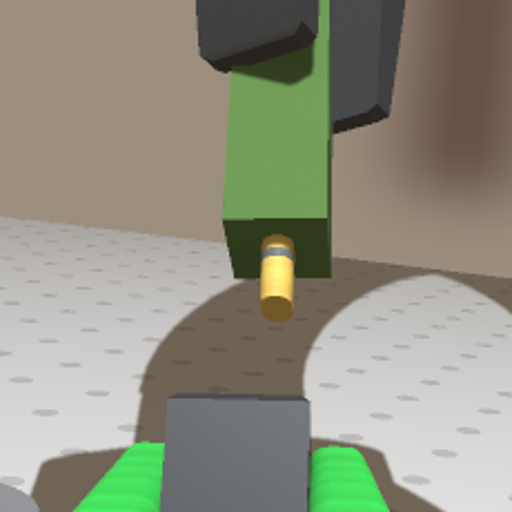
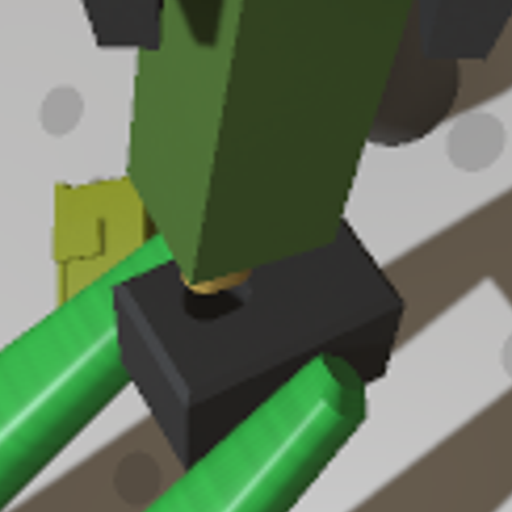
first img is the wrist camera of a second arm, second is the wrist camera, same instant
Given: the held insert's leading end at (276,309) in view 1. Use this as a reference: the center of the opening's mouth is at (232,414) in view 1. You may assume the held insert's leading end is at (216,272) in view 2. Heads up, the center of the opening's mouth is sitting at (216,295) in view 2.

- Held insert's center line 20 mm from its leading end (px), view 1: (281,174)
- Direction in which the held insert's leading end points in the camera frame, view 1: [0.00, 0.89, -0.46]
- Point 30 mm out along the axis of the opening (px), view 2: (221,82)
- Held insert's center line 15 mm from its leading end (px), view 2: (241,152)
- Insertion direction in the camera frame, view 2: [-0.03, 0.40, 0.91]
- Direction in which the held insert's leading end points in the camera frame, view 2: [-0.14, 0.47, 0.87]
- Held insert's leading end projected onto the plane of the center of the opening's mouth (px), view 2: (214,344)
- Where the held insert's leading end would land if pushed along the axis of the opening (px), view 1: (272,407)

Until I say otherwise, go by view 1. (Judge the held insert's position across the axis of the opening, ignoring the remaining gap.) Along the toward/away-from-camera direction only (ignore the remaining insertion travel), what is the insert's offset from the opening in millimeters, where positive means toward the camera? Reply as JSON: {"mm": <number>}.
{"mm": 3}

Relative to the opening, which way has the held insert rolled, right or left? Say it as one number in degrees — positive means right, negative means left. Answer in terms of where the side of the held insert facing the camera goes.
-3

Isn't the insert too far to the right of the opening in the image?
Yes

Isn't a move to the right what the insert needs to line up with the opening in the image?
No

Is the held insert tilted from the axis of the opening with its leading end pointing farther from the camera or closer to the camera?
Closer

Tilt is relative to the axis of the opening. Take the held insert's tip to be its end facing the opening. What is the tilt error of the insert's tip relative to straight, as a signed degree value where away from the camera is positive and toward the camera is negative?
-8°

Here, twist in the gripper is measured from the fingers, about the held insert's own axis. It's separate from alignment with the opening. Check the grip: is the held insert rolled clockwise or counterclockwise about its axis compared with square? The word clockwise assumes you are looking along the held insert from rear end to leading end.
Counterclockwise

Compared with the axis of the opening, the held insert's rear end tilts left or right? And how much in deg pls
0°

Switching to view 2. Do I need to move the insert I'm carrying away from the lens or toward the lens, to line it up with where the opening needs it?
I need to move it away from the lens.
